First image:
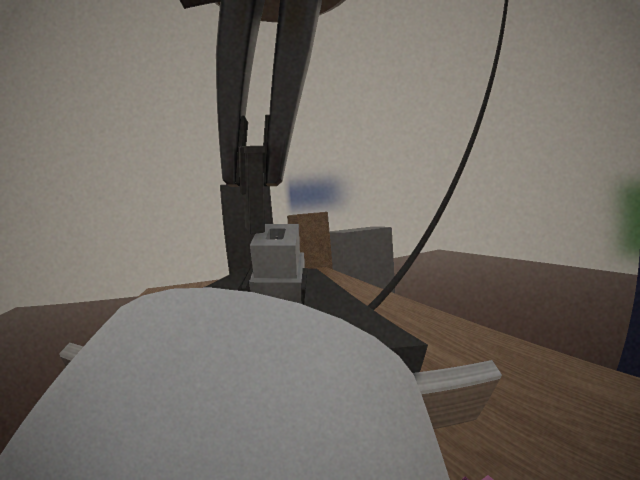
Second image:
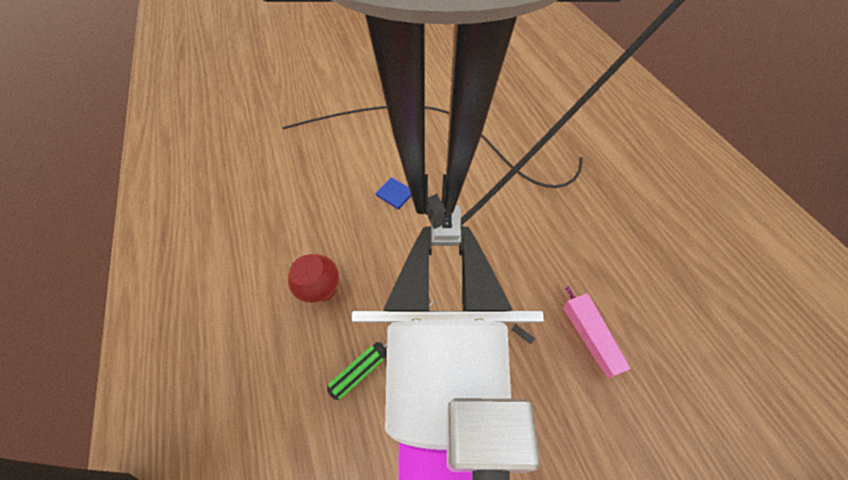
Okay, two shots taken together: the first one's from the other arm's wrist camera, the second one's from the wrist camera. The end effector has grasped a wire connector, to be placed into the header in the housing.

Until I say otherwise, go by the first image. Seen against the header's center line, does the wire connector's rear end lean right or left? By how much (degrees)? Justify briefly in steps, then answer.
Tip at (254, 230)
20 mm back along its center line: (252, 168)
If it were straight, that would be at (249, 169)
The difference has a component of 2.6 px right
At about 3.24 px/mm, that's 2.6 / 3.24 = 0.8 mm
Its rear end leans asin(0.8 / 20) = 2° that way, so its tip points left
=> 2° right

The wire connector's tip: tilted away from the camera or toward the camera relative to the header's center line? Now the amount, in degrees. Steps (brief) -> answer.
If it were straight, the wire connector would be seen about 67° from end-on
It's seen about 72° from end-on
Its rear end leans 72 - 67 = 5° away from the camera, so its tip points toward the camera
=> 5° toward

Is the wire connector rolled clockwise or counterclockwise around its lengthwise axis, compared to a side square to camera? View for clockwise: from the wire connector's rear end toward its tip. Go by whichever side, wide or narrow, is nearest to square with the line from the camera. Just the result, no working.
Counterclockwise

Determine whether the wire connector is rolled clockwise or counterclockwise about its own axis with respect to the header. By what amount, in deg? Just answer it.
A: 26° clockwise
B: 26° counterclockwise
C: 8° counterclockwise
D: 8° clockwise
B

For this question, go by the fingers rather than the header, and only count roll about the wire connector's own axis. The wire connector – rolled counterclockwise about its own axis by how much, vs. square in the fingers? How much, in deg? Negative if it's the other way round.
26
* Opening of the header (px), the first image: (276, 233)
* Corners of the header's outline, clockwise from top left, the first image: (269, 228), (286, 228), (283, 239), (265, 239)
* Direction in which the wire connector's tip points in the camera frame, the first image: [-0.02, 0.94, 0.35]
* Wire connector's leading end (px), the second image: (434, 221)
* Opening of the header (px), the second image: (446, 220)
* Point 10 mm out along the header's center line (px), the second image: (447, 216)
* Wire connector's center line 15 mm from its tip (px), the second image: (435, 212)
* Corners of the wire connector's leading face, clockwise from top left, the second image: (427, 217), (435, 213), (442, 225), (433, 229)
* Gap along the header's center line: 1.8 mm
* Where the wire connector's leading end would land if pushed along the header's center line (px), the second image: (434, 222)
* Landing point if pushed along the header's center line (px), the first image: (255, 235)

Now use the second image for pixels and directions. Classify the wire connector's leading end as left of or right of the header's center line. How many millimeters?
6.8 mm left
